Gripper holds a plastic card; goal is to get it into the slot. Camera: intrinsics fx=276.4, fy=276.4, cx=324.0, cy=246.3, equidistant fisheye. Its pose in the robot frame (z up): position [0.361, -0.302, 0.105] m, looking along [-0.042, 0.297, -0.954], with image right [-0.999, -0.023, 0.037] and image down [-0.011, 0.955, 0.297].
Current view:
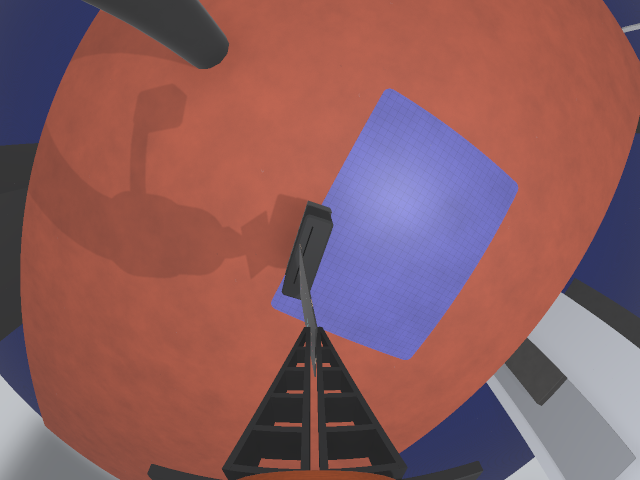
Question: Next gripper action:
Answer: Swing the plastic card's rear end 10.1 degrees to the left and 14.8 degrees toward the viewer, pivoting on its tip. Turn it 18.2 degrees clockwise, as seen from its rear end. Shift the plastic card 1 mm to the right and 9 mm toward the viewer. Then push it straight in.

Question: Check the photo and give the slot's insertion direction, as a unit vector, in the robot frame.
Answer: [0.00, 0.00, -1.00]

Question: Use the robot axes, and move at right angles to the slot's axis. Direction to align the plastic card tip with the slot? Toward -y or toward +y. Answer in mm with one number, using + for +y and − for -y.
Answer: -9

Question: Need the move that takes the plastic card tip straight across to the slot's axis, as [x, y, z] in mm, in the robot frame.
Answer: [-2.0, -8.8, 0.0]

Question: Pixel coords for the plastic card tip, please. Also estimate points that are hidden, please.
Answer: [300, 269]

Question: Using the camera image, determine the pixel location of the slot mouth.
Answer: [302, 256]

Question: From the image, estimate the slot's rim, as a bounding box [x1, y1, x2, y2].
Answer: [293, 227, 313, 283]

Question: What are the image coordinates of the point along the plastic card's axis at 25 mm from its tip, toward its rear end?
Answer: [303, 289]

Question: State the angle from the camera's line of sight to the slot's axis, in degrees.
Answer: 19.4

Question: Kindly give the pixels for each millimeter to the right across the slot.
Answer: 1.2

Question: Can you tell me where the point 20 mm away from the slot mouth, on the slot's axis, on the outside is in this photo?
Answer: [301, 264]

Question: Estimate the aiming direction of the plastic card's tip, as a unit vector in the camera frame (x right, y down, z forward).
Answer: [-0.17, -0.54, 0.82]

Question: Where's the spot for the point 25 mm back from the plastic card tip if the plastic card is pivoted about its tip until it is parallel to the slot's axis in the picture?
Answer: [298, 282]

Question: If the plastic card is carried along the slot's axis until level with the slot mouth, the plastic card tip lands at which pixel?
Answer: [300, 265]

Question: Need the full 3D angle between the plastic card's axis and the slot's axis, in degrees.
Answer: 17.8
